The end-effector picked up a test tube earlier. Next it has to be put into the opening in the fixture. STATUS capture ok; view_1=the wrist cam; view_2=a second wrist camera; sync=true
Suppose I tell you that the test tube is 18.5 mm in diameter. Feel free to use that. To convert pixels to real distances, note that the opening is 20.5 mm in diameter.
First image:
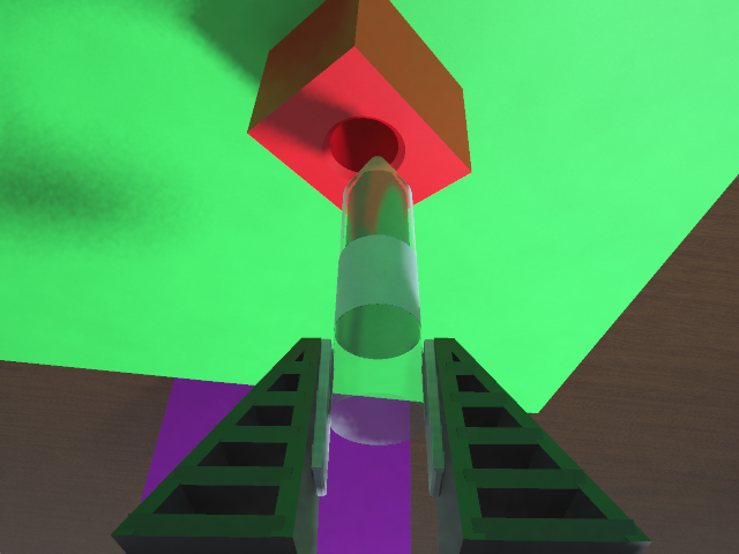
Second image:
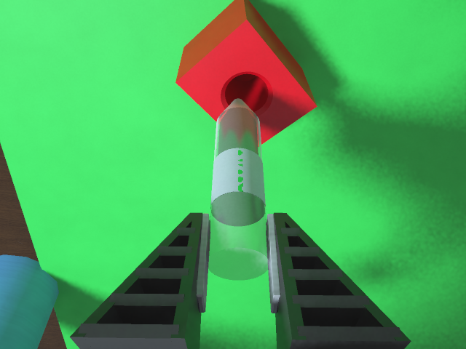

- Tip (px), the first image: (377, 163)
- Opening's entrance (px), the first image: (363, 151)
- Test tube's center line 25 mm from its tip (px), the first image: (377, 218)
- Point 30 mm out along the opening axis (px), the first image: (358, 225)
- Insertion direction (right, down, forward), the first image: [0.05, -0.78, 0.62]
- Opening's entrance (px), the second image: (246, 96)
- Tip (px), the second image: (238, 102)
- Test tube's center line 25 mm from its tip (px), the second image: (238, 138)
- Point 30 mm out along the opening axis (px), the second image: (250, 131)
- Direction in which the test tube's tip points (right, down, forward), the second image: [0.02, -0.71, 0.70]
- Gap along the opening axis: 5.5 mm
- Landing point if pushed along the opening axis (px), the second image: (237, 97)
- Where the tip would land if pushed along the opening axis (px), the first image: (378, 150)
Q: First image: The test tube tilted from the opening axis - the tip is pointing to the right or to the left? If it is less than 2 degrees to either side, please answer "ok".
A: ok
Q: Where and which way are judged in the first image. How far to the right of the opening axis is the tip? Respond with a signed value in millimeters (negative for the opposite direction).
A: 4.2
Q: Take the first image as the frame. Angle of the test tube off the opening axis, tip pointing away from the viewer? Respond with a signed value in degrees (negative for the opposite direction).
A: 6
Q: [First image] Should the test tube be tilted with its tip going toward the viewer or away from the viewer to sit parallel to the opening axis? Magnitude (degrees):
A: 6 degrees toward
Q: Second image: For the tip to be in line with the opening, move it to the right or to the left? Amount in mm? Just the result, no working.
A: 4.2 mm right
